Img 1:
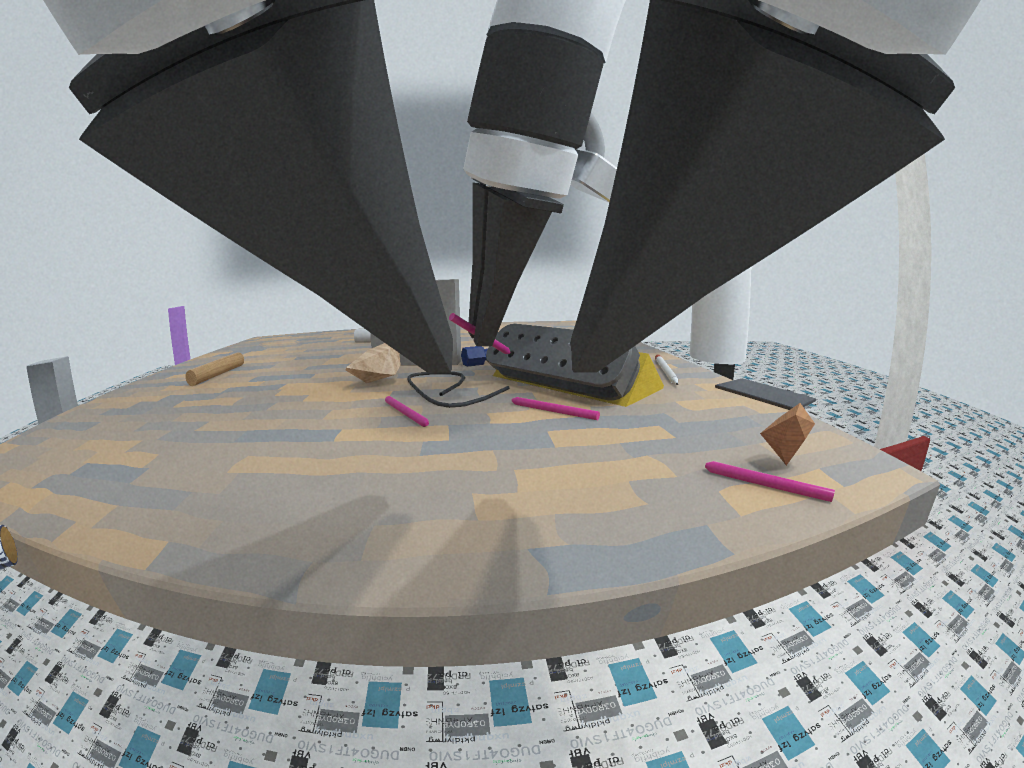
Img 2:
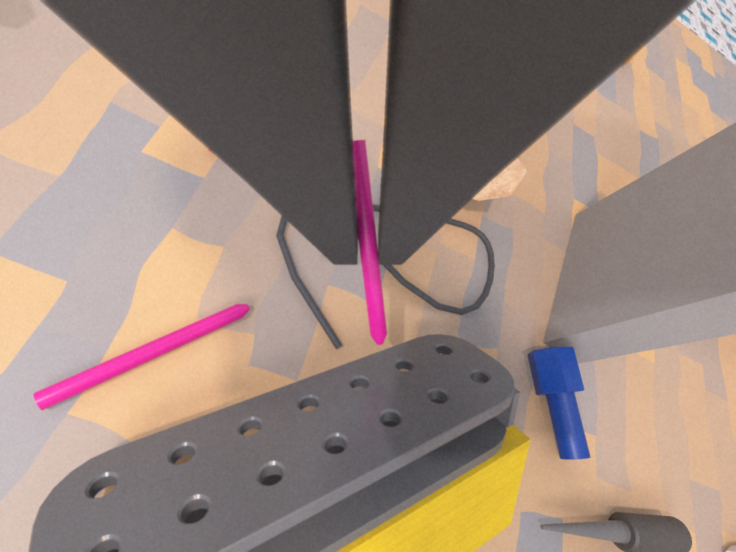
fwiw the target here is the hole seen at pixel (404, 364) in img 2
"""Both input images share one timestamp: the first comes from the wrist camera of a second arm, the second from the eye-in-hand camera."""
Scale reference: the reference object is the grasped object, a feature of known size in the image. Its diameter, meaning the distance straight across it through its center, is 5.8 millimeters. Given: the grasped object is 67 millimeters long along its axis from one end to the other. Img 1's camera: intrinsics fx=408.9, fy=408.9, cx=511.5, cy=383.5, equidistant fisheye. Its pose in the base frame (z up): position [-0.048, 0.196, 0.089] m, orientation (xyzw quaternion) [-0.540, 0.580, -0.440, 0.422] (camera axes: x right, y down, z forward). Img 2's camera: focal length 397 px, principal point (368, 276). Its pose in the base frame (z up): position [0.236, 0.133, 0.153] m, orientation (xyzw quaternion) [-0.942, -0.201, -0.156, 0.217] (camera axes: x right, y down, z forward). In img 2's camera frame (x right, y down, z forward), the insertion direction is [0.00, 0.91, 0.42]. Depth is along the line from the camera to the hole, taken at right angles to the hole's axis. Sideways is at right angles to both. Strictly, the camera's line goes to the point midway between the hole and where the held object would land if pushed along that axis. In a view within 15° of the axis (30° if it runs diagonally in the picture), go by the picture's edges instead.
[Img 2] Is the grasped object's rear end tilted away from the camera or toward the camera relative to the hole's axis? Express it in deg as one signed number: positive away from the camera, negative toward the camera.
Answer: 9
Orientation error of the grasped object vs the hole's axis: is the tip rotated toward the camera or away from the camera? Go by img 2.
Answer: Toward
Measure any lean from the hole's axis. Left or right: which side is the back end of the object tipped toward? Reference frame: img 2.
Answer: Left
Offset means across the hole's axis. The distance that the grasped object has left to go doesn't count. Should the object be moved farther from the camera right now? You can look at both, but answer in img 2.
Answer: Yes
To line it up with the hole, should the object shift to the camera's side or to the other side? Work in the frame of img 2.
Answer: the other side
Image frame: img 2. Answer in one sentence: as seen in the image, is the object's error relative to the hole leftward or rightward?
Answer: Its error is leftward.
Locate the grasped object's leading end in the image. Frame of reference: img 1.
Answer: (509, 352)
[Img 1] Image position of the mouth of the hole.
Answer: (510, 354)
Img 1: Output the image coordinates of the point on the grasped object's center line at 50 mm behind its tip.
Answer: (467, 326)
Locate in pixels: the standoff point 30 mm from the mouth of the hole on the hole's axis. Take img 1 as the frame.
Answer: (490, 333)
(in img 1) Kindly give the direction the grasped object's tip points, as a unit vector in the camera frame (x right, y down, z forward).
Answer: [0.60, 0.33, 0.73]
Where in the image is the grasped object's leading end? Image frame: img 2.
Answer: (379, 343)
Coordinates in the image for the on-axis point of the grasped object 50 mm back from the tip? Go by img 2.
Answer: (362, 196)
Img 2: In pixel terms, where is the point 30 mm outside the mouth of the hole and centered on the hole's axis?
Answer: (408, 289)
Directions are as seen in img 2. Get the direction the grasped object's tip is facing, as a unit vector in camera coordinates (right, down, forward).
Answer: [0.12, 0.96, 0.26]
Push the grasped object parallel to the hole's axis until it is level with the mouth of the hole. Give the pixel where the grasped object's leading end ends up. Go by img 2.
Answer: (379, 366)
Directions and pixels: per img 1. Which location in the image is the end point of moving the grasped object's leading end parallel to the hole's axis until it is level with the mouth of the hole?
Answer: (515, 359)
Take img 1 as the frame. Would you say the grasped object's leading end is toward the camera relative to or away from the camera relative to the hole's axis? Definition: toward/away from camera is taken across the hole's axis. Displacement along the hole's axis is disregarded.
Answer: Toward
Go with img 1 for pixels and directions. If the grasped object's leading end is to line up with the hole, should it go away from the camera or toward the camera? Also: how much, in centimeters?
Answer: Away, 0.9 cm
